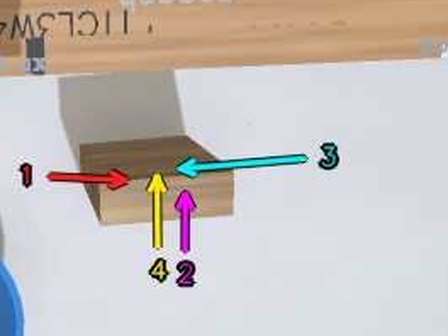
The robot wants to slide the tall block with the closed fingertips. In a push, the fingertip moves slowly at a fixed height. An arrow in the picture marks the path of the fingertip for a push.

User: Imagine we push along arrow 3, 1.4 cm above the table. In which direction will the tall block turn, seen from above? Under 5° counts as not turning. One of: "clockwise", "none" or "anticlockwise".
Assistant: none
